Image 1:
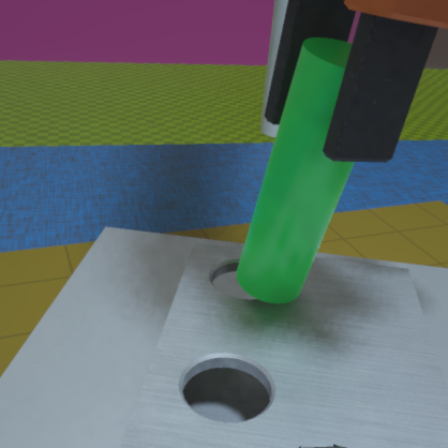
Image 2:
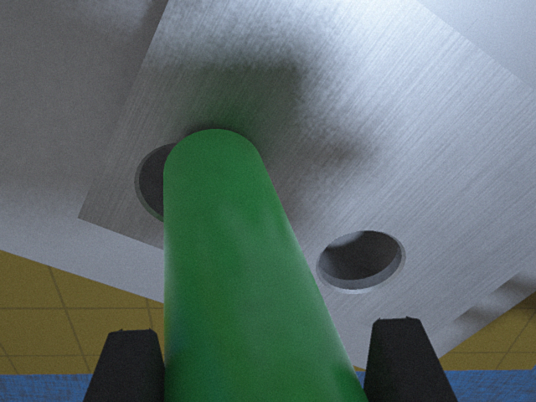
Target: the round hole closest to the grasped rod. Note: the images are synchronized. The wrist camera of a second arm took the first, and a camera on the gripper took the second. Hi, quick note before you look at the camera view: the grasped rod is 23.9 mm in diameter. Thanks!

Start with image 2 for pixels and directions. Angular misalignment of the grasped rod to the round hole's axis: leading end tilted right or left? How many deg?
Left, 9°

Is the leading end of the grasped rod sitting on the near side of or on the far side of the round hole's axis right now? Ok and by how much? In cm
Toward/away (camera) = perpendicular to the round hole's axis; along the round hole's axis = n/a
Near side, 0.70 cm

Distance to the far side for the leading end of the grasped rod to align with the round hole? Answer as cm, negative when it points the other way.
0.70

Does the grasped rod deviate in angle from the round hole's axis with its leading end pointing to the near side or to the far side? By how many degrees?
Far side, 6°
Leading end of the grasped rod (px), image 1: (268, 280)
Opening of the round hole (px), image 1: (245, 278)
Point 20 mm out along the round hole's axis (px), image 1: (251, 229)
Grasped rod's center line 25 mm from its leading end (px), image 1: (288, 223)
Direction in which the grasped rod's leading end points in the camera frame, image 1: [-0.19, 0.72, 0.67]
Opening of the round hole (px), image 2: (188, 189)
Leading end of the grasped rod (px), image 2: (214, 175)
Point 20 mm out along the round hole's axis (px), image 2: (178, 243)
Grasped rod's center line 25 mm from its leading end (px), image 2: (228, 238)
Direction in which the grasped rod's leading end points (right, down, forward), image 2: [-0.21, -0.53, 0.82]
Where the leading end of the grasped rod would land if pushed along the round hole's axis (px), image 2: (215, 170)
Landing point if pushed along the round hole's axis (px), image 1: (268, 285)

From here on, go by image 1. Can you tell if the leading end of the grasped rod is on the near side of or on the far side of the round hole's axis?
Near side
